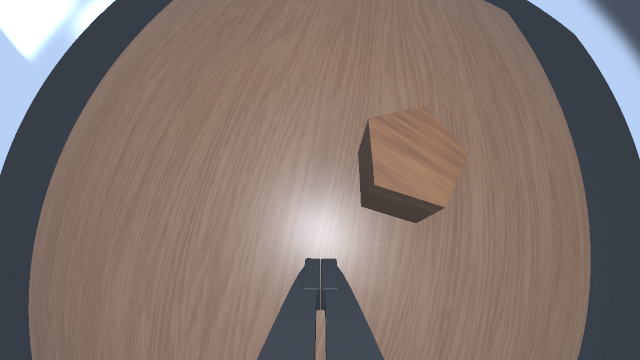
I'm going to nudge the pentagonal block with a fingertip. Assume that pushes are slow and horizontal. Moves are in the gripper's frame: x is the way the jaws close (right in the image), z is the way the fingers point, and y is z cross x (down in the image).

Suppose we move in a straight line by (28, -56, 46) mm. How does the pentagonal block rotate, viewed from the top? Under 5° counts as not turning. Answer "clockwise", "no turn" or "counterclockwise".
clockwise

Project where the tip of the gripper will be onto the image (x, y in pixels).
(363, 155)
